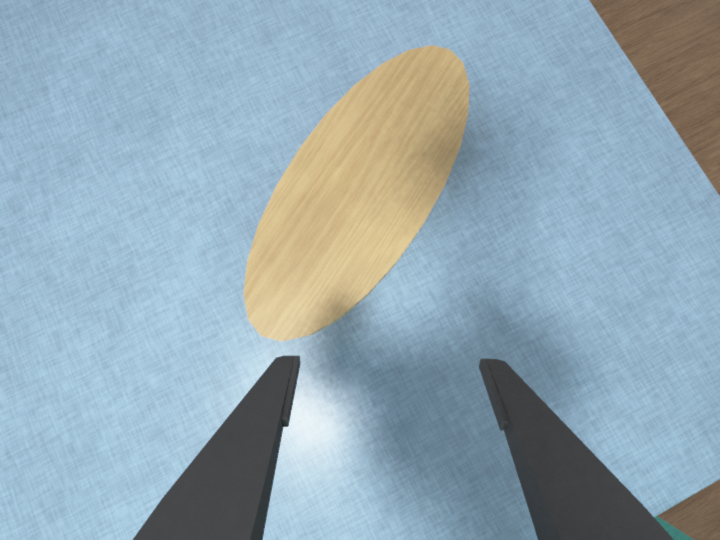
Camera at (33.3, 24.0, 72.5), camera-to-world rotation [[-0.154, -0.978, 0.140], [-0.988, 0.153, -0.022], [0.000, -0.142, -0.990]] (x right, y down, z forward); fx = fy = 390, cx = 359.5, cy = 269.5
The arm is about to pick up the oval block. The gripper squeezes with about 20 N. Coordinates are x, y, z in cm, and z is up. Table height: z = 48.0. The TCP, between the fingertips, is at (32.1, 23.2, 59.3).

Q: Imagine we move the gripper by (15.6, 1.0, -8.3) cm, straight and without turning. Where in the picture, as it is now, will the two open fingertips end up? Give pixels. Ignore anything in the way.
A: (270, 85) and (369, 87)

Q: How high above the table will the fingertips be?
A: 3.0 cm

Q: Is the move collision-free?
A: Yes

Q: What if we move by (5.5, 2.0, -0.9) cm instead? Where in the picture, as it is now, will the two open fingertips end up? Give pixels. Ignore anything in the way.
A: (232, 216) and (390, 218)

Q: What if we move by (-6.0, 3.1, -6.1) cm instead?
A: (270, 490) and (398, 492)

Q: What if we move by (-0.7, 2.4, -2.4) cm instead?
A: (250, 383) and (403, 385)

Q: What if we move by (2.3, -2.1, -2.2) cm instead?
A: (352, 287) and (502, 289)

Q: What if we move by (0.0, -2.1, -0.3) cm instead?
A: (364, 348) and (537, 351)

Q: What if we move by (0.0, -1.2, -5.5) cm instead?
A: (343, 345) and (468, 347)

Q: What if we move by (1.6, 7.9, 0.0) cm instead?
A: (58, 347) and (236, 350)
